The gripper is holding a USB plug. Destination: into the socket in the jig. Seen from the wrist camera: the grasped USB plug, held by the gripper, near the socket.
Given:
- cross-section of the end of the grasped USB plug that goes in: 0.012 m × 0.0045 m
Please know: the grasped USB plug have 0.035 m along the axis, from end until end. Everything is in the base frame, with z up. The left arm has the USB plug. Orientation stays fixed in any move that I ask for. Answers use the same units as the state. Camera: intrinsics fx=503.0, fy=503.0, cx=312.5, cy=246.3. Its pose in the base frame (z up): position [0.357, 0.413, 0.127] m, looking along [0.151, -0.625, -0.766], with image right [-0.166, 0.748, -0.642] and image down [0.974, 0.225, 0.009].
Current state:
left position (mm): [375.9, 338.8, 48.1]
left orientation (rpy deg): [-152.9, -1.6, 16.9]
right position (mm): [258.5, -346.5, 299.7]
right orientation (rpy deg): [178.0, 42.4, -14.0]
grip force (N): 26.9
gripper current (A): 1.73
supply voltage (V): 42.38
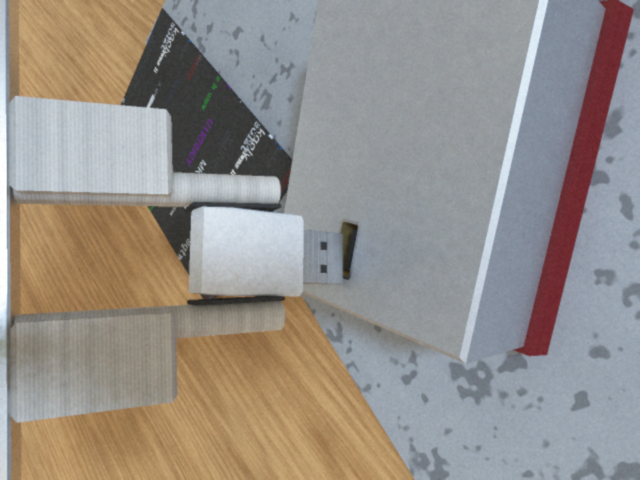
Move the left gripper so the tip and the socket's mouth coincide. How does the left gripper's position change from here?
[-2.8, 1.4, -0.7]
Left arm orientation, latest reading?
[-152.9, -1.6, 16.9]
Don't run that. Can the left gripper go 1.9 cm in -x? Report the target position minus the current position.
[-19.0, 0.0, 0.0]
